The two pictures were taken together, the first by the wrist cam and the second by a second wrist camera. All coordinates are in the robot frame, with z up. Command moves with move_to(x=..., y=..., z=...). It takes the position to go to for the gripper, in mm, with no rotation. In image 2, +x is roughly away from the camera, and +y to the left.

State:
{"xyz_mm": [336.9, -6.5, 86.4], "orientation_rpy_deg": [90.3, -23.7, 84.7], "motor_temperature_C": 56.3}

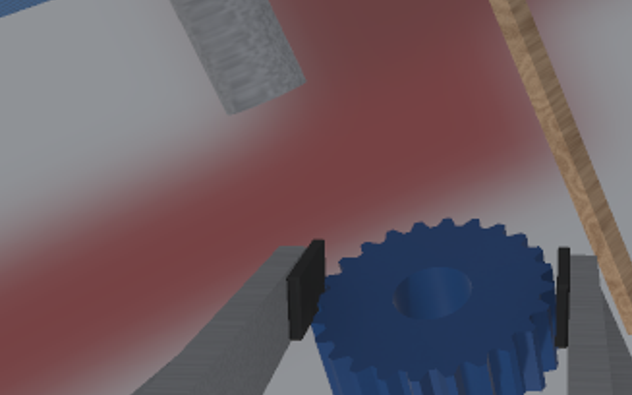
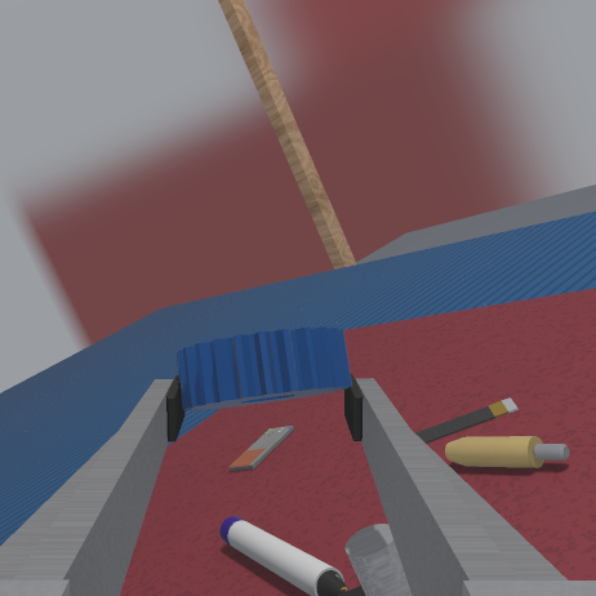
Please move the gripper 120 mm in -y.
move_to(x=336.9, y=-126.5, z=86.4)
